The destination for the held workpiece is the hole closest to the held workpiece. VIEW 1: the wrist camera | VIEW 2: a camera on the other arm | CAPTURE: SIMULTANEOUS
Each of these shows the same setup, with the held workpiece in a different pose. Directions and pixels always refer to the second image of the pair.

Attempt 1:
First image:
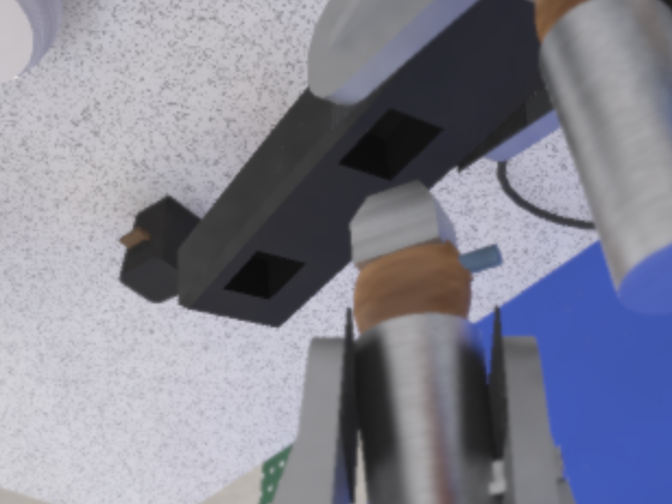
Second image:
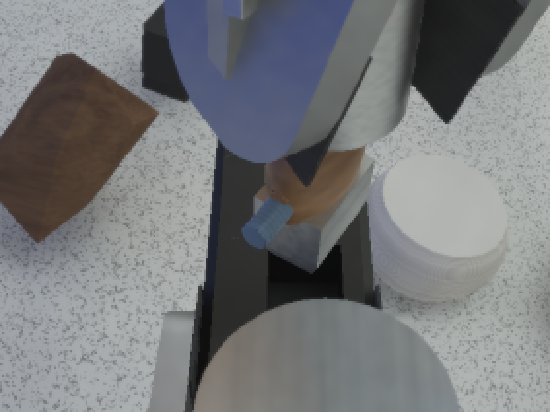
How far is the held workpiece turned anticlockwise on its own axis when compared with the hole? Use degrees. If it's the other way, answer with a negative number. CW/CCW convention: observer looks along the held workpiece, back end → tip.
-31
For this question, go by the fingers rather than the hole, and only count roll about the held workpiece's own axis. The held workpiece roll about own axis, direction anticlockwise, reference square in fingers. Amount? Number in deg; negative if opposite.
22
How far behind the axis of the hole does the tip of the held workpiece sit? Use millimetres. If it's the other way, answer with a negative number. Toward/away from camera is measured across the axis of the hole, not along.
-0.7
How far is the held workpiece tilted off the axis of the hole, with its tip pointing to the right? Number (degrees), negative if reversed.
-3
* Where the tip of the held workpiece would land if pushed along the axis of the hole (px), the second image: (307, 290)

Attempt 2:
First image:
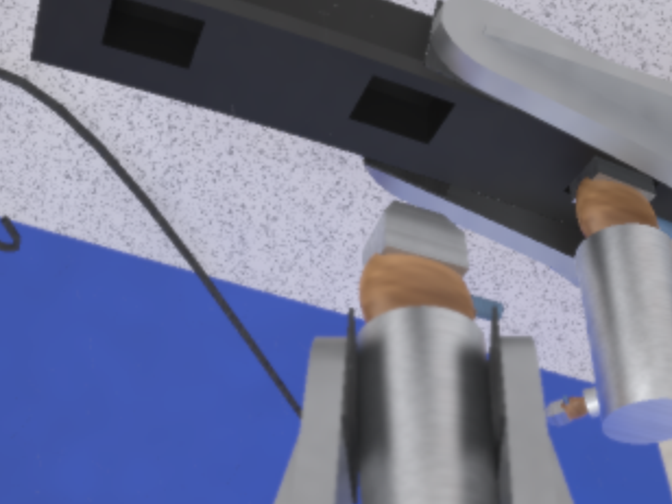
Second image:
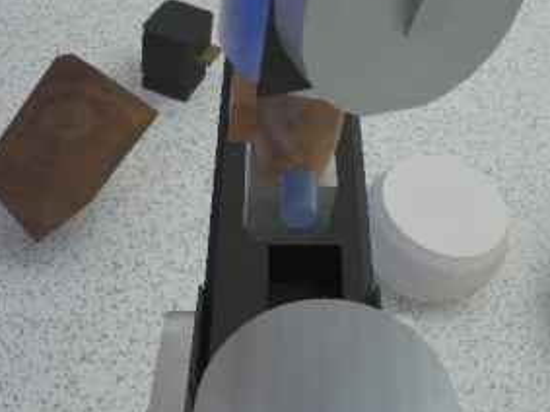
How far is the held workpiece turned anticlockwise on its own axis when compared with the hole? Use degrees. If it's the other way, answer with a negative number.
1
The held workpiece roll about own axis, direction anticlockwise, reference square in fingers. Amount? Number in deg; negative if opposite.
-25
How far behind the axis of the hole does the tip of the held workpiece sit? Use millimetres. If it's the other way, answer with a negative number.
-3.7
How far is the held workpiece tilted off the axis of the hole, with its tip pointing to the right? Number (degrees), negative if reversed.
-7
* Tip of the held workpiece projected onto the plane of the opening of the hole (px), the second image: (280, 307)

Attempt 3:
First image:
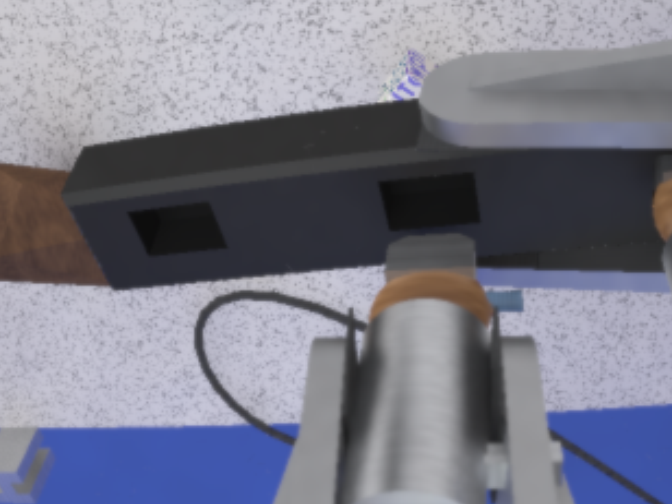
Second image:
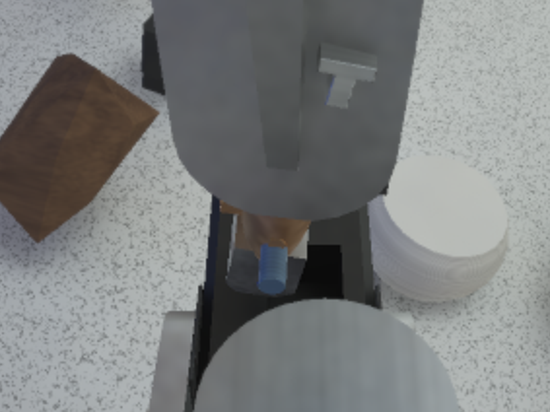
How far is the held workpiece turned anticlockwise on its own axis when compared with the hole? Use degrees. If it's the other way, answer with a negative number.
-2
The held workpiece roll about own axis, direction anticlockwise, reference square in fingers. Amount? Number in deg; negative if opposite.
5
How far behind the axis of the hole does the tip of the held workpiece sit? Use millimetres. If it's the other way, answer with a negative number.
0.3
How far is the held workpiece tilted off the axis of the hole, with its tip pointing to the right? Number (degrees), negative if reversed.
-11
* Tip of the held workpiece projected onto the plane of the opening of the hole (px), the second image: (258, 286)

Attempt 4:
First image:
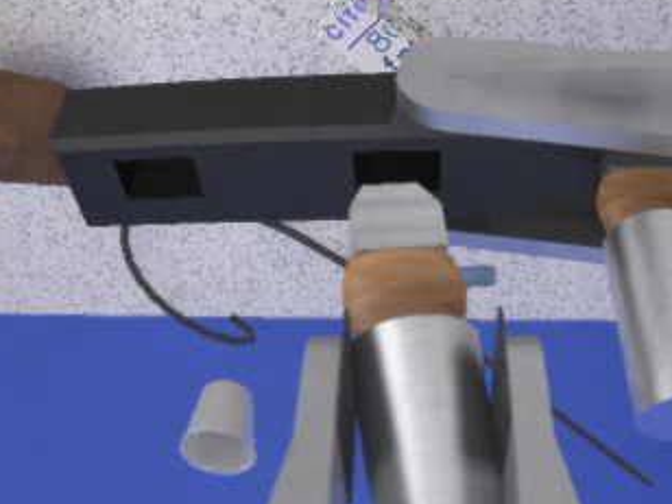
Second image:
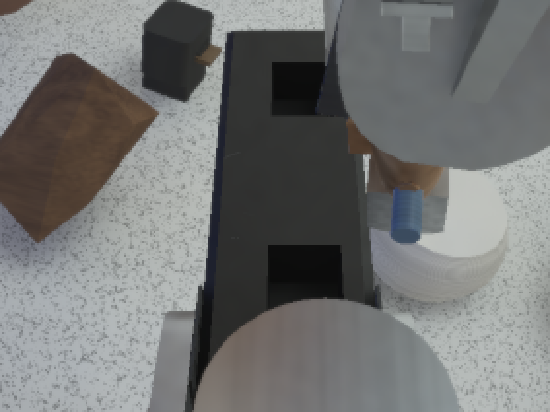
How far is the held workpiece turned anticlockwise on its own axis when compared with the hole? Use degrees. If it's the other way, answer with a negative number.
-8
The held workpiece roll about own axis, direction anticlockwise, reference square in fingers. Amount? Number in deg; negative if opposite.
-8
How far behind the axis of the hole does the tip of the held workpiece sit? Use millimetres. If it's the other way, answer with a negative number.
2.7
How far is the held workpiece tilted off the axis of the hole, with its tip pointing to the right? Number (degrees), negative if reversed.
4
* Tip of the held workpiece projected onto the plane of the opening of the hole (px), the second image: (392, 282)

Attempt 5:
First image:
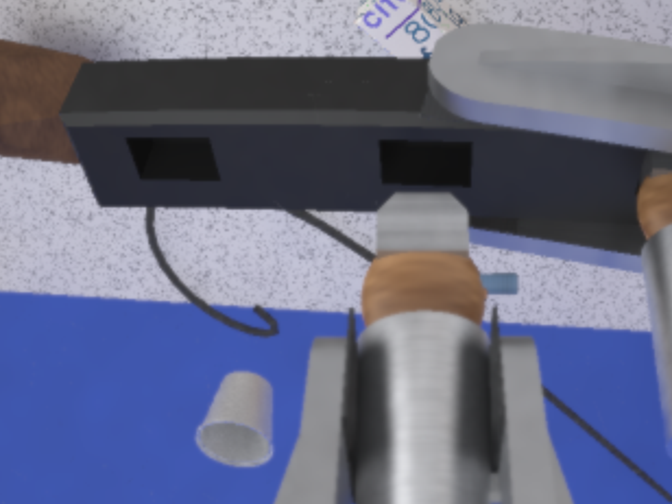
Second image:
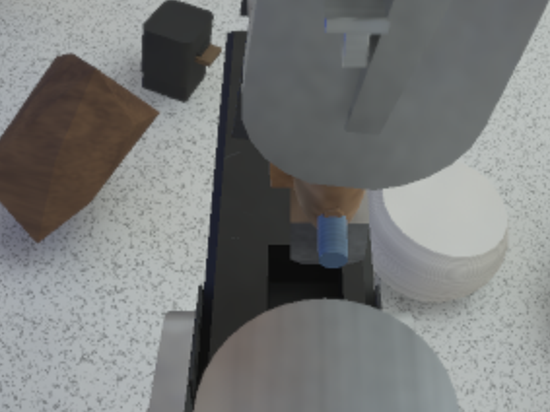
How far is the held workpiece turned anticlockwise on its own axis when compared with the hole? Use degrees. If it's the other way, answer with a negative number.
0
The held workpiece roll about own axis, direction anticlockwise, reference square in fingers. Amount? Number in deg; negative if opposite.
0
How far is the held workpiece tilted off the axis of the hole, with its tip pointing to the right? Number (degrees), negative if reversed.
0
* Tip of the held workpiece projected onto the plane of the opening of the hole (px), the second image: (321, 286)
